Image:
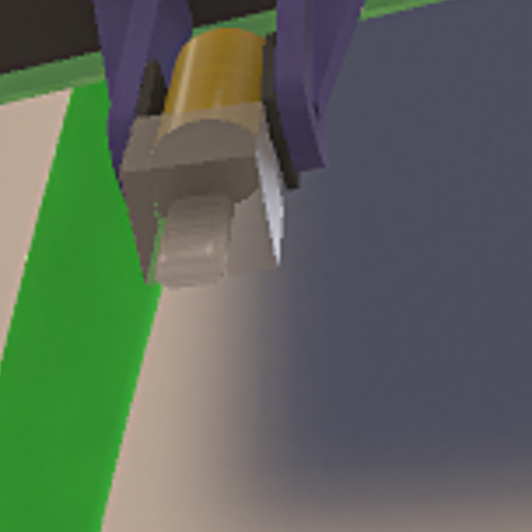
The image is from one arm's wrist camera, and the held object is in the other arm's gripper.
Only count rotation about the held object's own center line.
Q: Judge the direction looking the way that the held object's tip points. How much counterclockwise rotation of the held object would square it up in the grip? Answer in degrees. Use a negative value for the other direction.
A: -5
